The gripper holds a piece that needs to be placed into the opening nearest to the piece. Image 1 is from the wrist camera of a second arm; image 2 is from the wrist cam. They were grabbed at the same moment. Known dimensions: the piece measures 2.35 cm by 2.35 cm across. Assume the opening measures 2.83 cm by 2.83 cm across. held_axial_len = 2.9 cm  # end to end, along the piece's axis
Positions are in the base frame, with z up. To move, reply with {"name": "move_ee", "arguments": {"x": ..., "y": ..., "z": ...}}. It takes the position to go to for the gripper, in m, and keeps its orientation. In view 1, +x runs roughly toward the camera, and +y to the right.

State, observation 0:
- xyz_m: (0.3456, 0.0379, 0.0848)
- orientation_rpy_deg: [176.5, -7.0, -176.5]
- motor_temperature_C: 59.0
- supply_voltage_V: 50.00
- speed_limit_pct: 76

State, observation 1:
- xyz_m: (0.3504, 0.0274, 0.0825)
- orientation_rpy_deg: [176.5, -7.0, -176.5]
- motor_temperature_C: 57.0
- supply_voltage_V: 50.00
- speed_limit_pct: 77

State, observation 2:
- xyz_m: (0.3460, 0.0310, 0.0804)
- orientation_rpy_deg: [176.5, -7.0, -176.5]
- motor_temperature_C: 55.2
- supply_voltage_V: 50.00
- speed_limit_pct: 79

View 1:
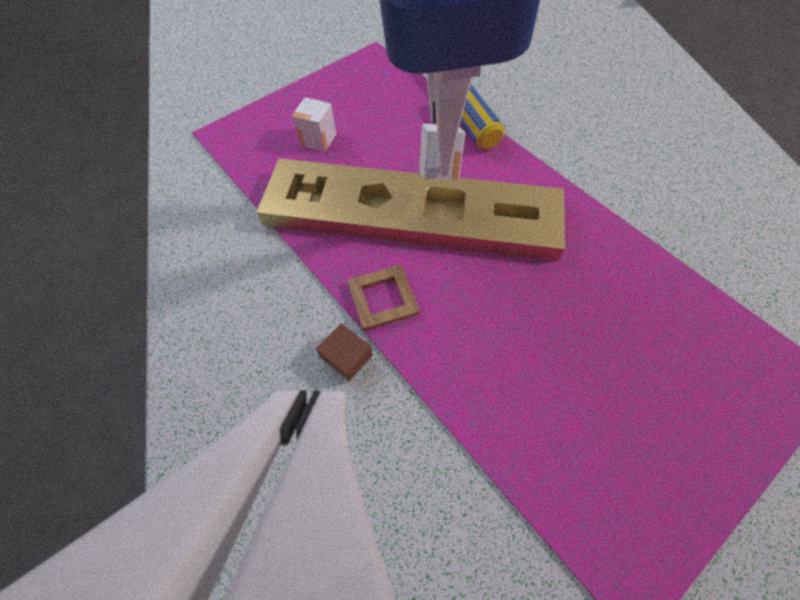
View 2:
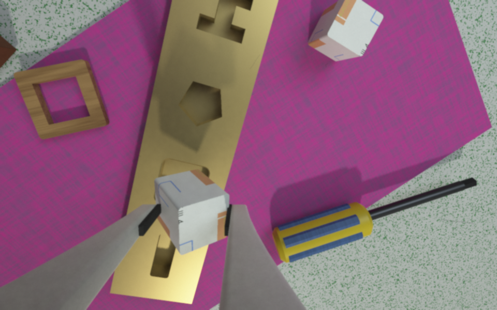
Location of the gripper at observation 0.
(0.3456, 0.0379, 0.0848)

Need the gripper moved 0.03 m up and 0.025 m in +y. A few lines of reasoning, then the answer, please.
Now at (0.3460, 0.0310, 0.0804)
Move by (0.0000, 0.0250, 0.0300)
x: 0.3460 + 0.0000 = 0.3460
y: 0.0310 + 0.0250 = 0.0560
z: 0.0804 + 0.0300 = 0.1104
Answer: {"name": "move_ee", "arguments": {"x": 0.3460, "y": 0.0560, "z": 0.1104}}
